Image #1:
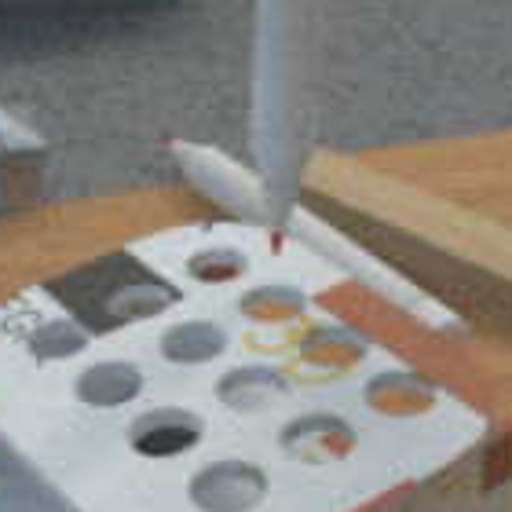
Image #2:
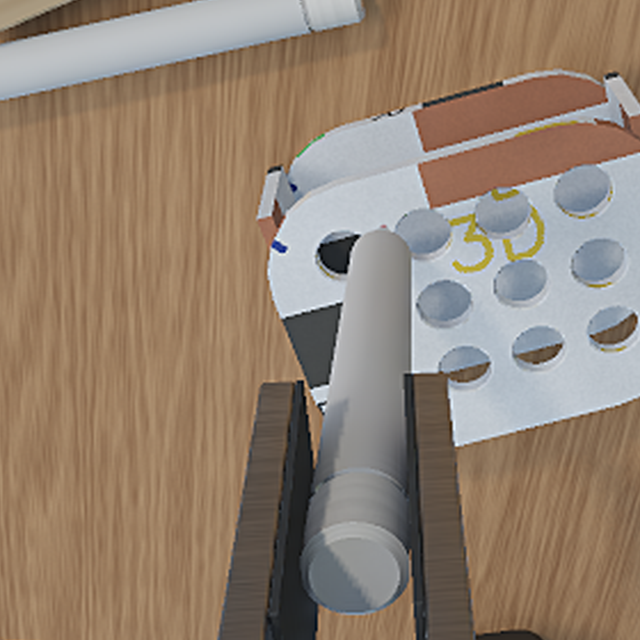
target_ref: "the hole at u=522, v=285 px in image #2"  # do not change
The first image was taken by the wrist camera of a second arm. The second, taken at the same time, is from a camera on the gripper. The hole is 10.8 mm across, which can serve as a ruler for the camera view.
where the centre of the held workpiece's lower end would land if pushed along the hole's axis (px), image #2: [383, 218]
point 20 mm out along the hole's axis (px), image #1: [241, 274]
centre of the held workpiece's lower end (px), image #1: [275, 254]
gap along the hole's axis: 4 mm
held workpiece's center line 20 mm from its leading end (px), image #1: [282, 143]
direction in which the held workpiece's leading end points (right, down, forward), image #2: [-0.04, -0.39, 0.92]
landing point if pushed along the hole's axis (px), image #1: [277, 274]
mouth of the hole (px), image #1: [252, 387]
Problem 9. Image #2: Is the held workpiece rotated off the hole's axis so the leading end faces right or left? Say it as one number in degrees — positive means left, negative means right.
-1
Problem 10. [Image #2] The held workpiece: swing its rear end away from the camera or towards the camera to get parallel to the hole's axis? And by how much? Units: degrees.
8° away
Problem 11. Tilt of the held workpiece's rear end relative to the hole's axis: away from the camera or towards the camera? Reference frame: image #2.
towards
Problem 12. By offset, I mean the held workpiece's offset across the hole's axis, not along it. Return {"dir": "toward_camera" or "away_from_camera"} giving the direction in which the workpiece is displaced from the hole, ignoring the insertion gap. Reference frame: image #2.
{"dir": "toward_camera"}
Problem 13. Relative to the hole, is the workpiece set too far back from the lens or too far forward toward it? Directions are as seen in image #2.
Too far forward toward the lens, 18 mm.
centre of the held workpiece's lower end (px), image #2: [383, 227]
